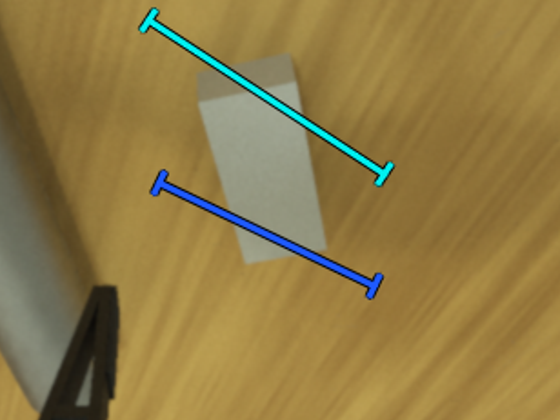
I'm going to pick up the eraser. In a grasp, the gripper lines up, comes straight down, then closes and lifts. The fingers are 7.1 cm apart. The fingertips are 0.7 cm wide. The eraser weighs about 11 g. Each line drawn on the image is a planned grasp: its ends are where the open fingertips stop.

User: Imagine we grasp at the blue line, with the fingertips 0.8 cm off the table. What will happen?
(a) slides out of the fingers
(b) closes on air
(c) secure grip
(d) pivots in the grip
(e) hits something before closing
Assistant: a
